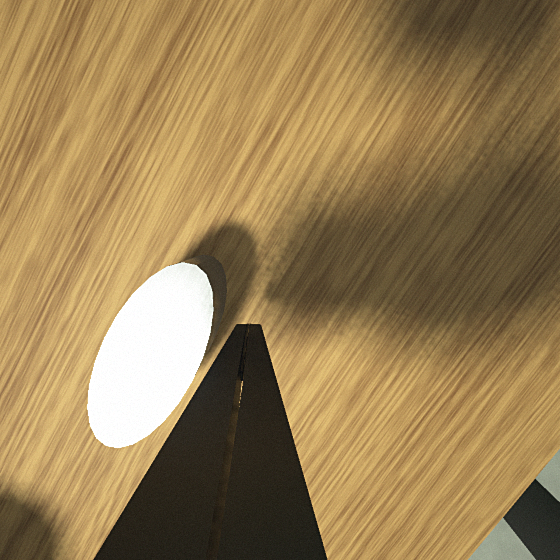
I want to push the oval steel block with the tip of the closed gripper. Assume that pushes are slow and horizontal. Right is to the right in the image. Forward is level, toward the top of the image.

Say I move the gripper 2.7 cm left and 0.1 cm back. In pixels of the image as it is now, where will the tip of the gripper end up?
(184, 330)

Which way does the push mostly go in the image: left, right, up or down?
left

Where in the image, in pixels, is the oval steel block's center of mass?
(164, 343)

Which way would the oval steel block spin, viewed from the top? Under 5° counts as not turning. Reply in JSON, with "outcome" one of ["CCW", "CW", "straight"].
{"outcome": "CCW"}
